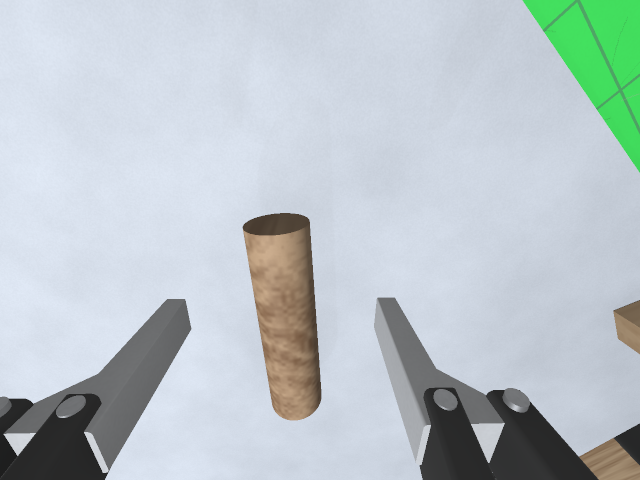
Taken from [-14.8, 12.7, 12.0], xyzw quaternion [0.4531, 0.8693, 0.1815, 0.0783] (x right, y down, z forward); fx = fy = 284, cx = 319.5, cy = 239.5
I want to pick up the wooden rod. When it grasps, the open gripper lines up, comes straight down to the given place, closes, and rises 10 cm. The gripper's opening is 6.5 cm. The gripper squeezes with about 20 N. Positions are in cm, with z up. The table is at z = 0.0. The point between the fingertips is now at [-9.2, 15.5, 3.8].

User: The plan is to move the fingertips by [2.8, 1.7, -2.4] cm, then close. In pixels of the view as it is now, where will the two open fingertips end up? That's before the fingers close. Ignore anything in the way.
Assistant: [217, 340] and [355, 338]

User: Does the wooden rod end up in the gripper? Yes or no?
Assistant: Yes
